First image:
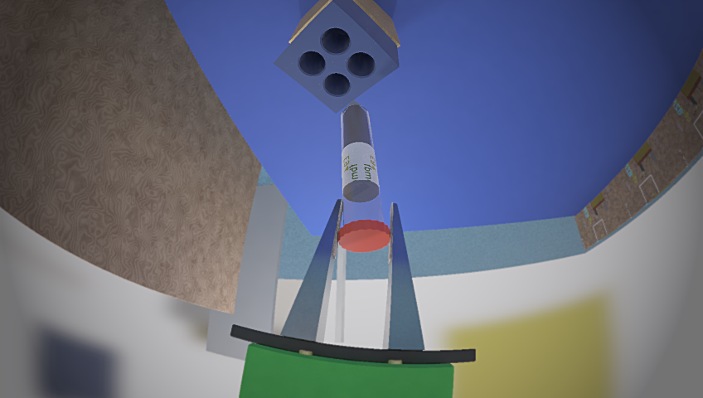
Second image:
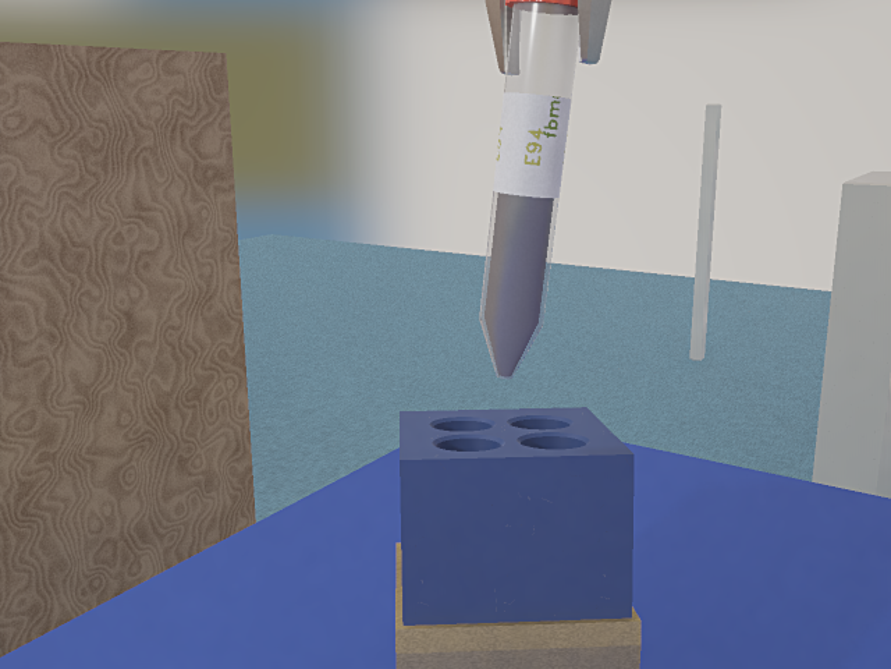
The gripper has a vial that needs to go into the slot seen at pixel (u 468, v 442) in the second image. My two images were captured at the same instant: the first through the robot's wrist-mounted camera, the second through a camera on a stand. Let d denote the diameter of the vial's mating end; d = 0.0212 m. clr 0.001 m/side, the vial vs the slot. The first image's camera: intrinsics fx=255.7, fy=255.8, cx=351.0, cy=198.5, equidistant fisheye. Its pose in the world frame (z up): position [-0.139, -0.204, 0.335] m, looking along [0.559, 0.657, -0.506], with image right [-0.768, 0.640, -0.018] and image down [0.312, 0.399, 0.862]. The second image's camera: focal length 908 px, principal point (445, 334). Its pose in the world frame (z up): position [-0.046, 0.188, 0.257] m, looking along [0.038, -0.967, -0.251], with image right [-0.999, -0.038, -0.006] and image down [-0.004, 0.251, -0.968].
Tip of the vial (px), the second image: (504, 377)
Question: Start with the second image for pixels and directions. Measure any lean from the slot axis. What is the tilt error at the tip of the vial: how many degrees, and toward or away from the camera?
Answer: 5° away from the camera
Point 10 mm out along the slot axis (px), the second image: (468, 414)
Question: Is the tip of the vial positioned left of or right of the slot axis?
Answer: Right
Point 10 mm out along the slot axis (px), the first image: (335, 90)
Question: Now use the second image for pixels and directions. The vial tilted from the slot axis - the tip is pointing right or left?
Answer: Left
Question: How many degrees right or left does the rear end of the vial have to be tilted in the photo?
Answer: 7° left.
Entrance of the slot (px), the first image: (336, 85)
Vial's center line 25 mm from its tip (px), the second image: (513, 304)
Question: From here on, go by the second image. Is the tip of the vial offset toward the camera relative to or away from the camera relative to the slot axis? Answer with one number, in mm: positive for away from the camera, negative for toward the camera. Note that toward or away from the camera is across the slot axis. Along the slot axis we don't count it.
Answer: -13.3
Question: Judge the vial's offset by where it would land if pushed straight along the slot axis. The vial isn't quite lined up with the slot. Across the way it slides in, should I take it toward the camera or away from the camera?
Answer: away
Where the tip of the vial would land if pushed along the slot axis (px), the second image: (504, 451)
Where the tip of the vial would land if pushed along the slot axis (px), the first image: (356, 88)
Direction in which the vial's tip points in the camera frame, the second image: [-0.10, 0.97, 0.22]
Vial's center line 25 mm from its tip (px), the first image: (355, 121)
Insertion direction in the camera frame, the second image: [0.01, 0.99, 0.12]
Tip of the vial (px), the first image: (353, 103)
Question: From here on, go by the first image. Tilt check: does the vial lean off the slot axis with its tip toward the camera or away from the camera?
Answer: Away
